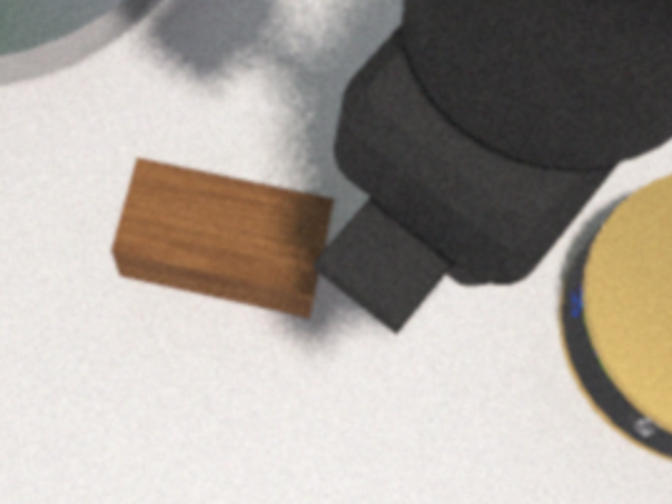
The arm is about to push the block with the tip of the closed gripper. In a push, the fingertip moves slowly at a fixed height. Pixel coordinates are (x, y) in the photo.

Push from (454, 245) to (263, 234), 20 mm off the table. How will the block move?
It slides along with almost no turn.
